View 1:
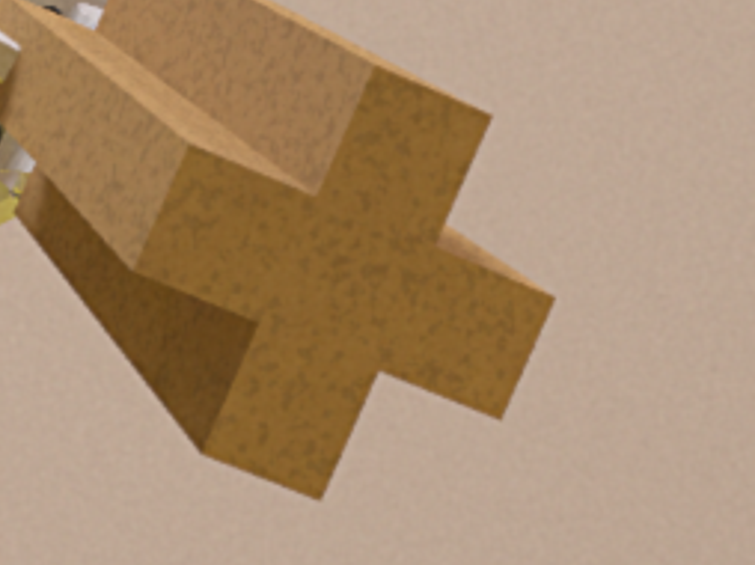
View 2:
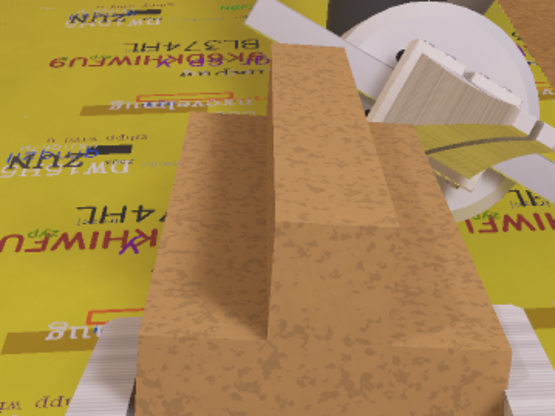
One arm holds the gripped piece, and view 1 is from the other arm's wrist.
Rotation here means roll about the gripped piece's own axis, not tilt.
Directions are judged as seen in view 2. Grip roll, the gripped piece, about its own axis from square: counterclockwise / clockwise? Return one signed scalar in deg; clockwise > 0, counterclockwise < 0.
5.9

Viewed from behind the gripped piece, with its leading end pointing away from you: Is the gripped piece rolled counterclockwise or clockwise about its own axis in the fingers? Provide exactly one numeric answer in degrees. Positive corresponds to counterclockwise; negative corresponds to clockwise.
-5.9

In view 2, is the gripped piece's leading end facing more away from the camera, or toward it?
away

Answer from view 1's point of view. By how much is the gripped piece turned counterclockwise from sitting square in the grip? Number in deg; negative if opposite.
5.9

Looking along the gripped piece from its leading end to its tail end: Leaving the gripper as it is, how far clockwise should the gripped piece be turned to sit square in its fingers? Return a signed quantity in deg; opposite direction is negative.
5.9
